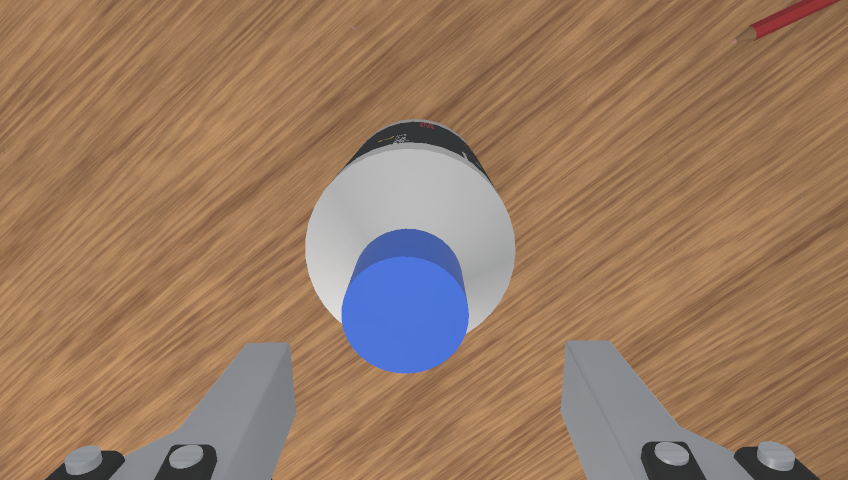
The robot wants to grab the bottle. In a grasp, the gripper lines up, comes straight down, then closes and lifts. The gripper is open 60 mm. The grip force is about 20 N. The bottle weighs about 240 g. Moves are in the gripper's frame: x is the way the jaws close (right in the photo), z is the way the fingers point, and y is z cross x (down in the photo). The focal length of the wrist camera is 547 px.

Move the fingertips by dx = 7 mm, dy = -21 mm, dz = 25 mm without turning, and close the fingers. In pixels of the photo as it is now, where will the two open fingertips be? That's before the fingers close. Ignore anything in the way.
(337, 253) and (573, 251)

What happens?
It's held firmly, and lifts cleanly.

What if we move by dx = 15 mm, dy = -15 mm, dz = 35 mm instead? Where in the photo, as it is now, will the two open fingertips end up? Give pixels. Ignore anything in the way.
(371, 262) and (588, 260)

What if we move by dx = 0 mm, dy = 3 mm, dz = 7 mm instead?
(301, 375) and (554, 373)

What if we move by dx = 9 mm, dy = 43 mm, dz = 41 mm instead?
(362, 429) and (552, 428)

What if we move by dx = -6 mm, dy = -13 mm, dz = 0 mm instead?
(258, 325) and (537, 323)

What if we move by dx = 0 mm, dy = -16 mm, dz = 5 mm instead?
(292, 303) and (562, 301)

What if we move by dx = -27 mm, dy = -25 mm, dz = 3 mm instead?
(161, 269) and (441, 267)

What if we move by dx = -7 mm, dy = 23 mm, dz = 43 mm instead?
(310, 371) and (503, 370)
